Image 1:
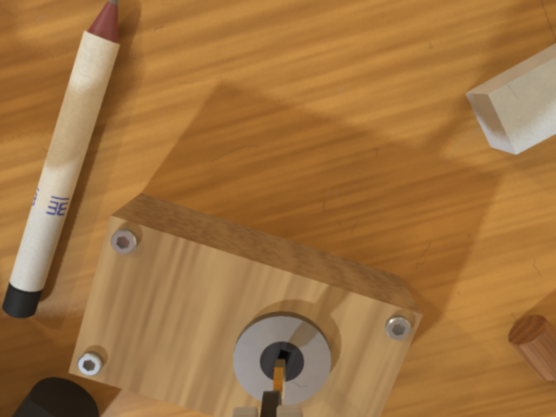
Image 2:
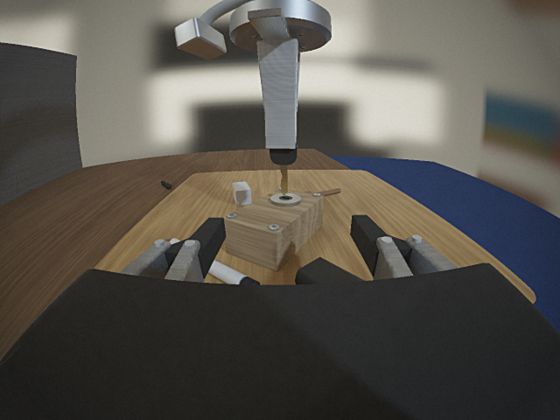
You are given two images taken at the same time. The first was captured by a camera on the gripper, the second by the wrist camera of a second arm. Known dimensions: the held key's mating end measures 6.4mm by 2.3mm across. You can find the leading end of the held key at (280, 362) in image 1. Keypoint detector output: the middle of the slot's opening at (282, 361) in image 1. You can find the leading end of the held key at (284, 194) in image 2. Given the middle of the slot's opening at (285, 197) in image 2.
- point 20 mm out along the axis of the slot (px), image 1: (281, 403)
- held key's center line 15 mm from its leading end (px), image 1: (278, 392)
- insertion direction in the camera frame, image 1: [0.01, -0.22, 0.97]
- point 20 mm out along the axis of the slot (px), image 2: (285, 176)
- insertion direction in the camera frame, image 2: [0.00, 0.93, 0.38]
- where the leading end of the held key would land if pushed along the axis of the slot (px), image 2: (284, 197)
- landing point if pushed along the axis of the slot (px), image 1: (280, 356)
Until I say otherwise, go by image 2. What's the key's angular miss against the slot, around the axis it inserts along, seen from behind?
22 degrees counterclockwise
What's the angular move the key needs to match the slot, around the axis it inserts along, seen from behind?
22 degrees clockwise
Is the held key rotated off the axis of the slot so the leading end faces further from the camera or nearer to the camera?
further
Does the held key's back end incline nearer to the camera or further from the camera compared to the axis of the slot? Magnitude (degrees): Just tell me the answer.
nearer, 2 degrees
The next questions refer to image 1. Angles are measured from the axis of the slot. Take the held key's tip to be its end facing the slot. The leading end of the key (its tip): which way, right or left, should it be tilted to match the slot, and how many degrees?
Left, 2°
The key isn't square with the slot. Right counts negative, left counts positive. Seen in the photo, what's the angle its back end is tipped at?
2°
